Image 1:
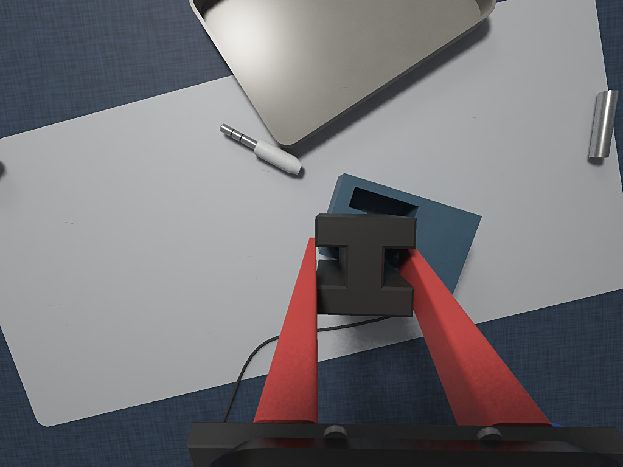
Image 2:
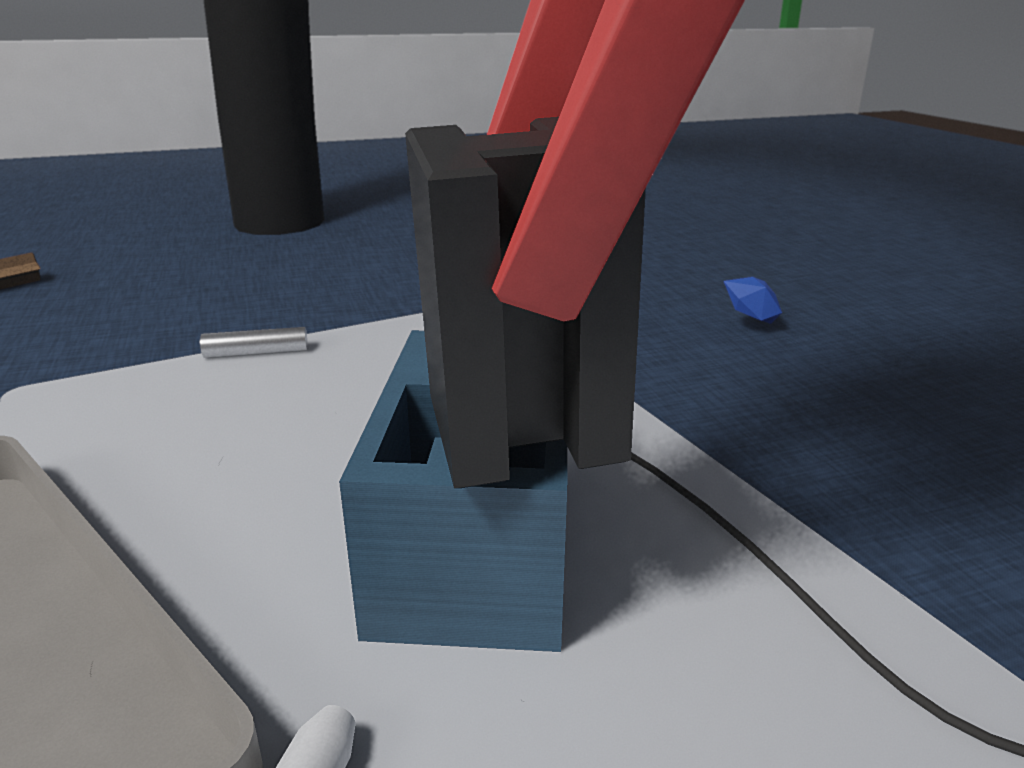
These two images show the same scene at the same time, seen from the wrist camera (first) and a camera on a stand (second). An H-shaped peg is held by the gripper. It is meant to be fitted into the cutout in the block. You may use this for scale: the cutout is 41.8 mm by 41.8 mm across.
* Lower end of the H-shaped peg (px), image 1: (351, 247)
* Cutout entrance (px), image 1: (376, 228)
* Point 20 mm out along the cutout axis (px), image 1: (382, 231)
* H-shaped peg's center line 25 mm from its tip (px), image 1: (355, 252)
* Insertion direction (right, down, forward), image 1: [0.00, -0.12, 0.99]
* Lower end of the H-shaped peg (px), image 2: (523, 429)
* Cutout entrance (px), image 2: (468, 422)
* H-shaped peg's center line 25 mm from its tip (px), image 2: (521, 339)
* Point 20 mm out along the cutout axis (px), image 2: (466, 354)
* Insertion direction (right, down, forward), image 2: [0.00, 0.90, 0.44]
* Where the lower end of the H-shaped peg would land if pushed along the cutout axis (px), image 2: (523, 447)
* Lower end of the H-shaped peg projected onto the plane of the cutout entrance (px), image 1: (350, 245)
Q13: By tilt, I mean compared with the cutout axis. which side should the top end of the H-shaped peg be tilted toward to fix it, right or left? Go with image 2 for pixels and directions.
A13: right
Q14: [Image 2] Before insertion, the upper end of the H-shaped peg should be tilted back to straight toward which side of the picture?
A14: Right
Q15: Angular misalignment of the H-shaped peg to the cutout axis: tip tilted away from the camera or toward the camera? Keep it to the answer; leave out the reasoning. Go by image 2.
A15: Away
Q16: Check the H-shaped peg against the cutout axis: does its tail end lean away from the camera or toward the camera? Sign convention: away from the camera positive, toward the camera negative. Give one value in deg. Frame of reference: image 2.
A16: -3
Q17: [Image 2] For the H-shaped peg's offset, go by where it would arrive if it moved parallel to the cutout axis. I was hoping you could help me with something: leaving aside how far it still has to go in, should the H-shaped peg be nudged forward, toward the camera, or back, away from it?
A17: back
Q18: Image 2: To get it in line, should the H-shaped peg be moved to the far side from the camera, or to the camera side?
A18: To the far side from the camera, 13.3 mm.
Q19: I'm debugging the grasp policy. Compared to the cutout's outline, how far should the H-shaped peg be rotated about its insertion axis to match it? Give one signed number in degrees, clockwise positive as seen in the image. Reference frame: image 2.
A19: 16°
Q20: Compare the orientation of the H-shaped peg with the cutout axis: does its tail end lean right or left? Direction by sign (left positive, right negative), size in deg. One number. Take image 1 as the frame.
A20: +3
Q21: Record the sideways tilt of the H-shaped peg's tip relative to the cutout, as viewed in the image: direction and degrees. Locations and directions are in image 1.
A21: Right, 3°
